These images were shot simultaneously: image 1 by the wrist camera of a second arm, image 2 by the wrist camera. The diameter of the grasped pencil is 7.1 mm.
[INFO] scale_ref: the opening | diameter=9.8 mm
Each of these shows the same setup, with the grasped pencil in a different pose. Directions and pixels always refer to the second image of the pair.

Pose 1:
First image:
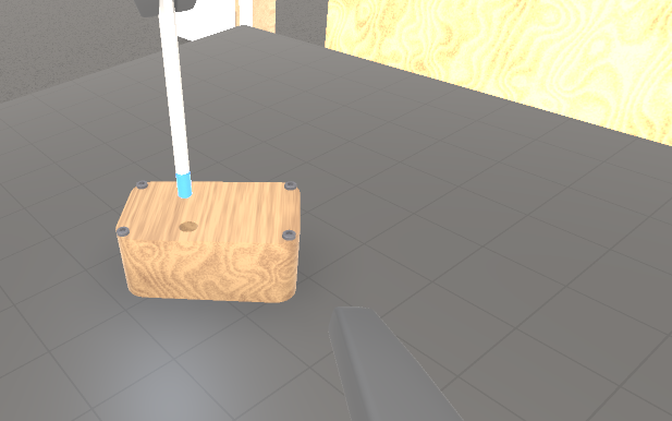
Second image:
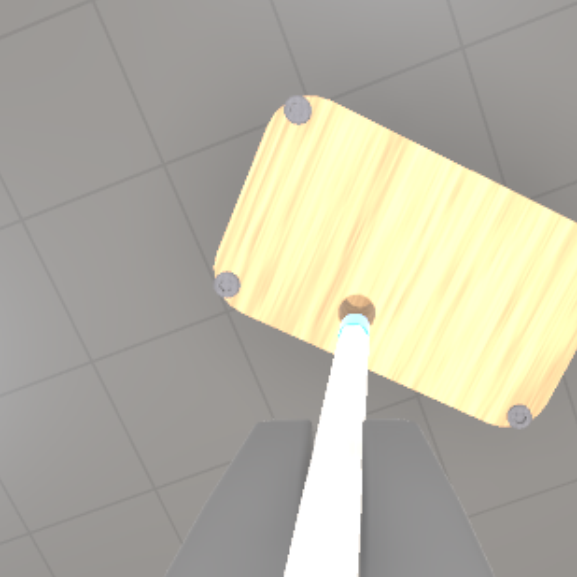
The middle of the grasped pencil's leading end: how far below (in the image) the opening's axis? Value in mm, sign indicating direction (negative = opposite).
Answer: 0
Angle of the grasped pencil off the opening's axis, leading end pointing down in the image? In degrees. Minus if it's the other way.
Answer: 0

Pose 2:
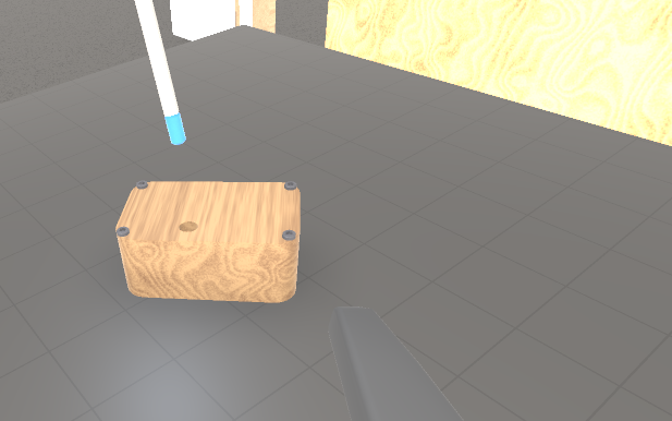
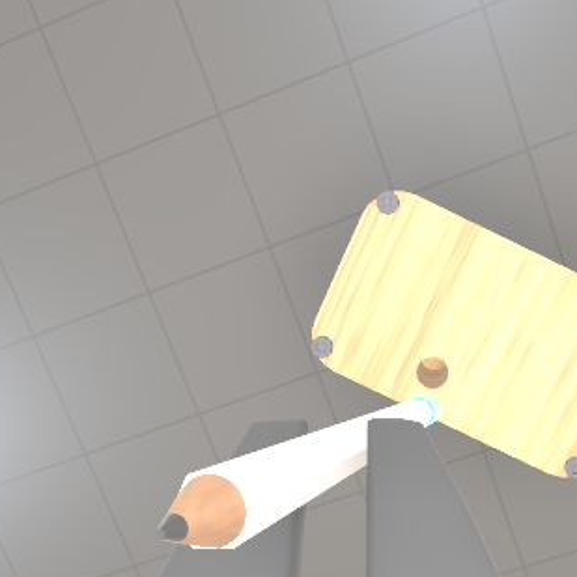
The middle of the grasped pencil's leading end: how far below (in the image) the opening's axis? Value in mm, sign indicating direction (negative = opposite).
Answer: 2
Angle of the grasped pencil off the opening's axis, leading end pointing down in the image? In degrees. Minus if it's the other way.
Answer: 8

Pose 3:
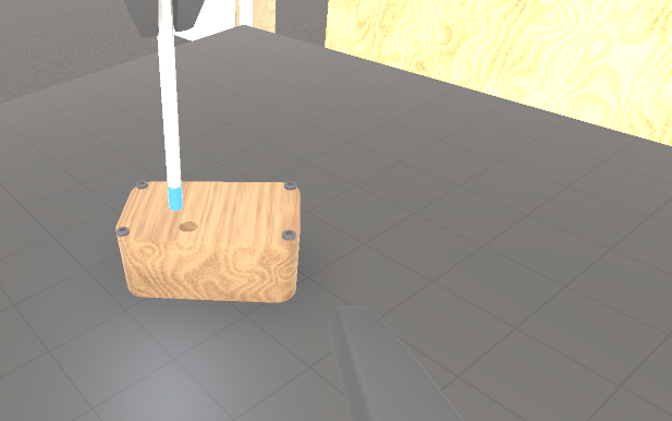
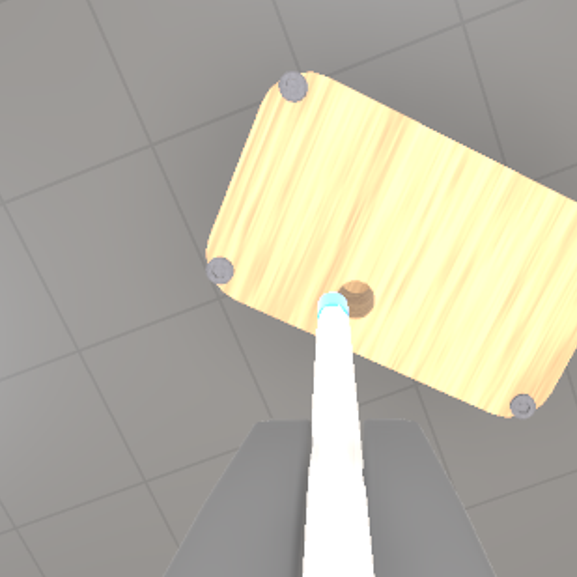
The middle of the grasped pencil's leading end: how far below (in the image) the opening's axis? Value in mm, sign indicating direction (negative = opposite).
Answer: -1
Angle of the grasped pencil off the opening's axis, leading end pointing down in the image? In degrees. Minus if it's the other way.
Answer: -2
